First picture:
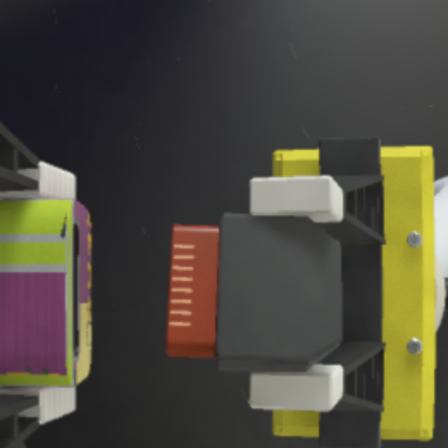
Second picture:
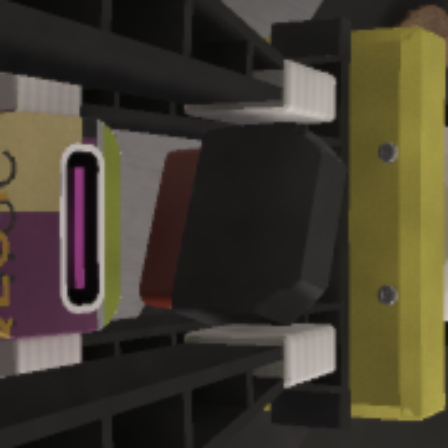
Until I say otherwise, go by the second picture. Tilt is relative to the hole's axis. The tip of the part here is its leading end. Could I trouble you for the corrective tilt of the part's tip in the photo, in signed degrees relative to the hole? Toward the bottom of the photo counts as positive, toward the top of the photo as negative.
-1.9°
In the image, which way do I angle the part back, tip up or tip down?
Tip up
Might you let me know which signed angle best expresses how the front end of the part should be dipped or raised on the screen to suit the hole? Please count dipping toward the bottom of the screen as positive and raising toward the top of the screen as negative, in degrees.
-1.9°
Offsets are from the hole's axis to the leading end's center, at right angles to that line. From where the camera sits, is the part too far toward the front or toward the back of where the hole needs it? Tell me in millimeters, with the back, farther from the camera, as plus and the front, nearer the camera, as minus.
+2.1 mm
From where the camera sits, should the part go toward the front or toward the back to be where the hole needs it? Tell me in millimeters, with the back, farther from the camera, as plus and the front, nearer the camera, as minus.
-2.1 mm
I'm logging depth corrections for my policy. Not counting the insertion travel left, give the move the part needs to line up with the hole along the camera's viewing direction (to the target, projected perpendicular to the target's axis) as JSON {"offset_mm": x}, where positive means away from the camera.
{"offset_mm": -2.1}
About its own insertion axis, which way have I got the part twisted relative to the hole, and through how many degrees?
Clockwise, through 17.8 degrees.
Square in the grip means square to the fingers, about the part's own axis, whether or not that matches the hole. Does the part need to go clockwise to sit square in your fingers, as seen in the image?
No
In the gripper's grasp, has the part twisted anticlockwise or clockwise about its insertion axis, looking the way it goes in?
Clockwise
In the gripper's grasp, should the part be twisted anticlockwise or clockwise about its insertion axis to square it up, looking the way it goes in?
Anticlockwise
